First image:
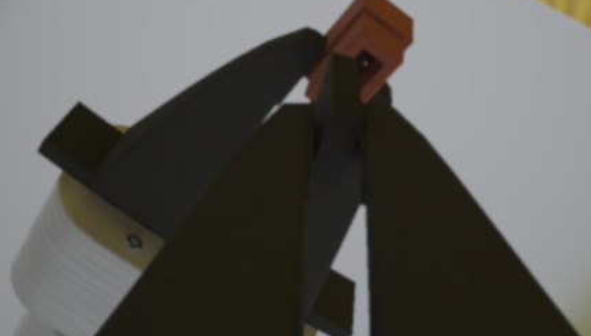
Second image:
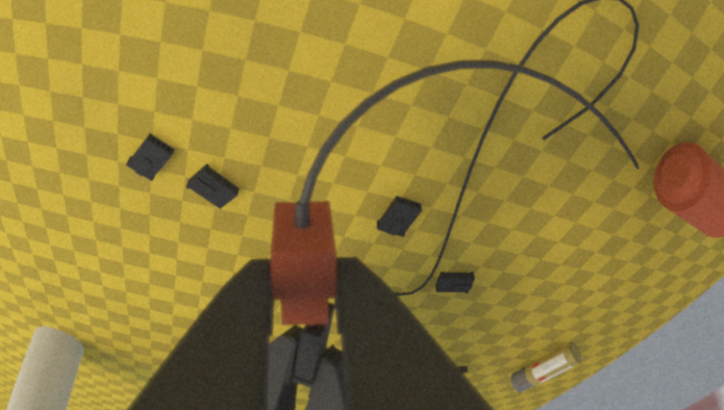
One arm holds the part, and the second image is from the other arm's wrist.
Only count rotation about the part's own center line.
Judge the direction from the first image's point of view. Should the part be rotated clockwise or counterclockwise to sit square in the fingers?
counterclockwise

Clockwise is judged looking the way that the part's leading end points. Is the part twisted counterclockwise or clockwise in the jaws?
clockwise

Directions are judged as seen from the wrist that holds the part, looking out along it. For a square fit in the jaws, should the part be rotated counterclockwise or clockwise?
counterclockwise

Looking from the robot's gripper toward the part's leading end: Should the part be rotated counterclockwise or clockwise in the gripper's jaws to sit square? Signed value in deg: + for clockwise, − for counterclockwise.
-17
